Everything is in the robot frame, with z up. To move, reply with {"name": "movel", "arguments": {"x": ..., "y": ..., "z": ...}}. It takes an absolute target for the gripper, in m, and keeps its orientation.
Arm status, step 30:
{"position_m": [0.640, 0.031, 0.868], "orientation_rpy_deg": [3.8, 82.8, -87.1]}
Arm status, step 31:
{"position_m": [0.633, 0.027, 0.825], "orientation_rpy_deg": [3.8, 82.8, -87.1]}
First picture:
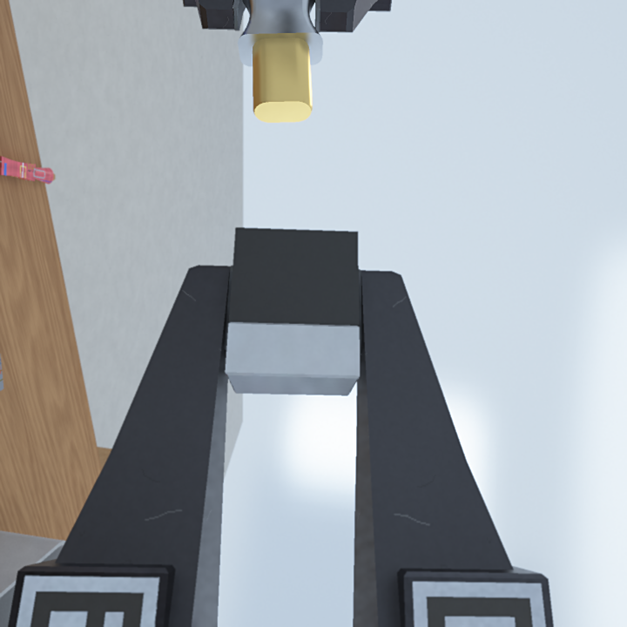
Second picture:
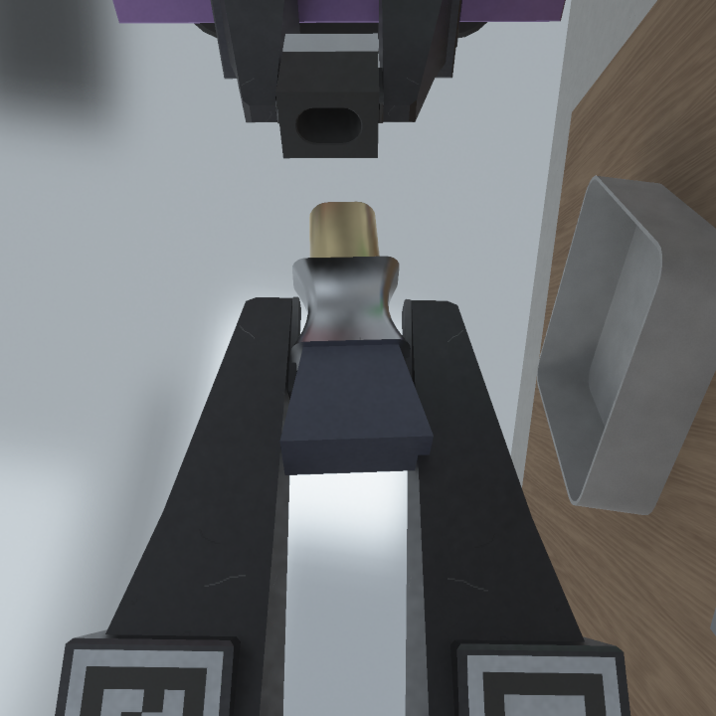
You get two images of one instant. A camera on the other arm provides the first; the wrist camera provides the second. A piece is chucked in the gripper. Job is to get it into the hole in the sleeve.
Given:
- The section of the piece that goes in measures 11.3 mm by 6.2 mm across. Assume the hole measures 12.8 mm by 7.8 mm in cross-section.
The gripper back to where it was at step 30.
{"name": "movel", "arguments": {"x": 0.640, "y": 0.031, "z": 0.868}}
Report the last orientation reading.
[3.8, 82.8, -87.1]
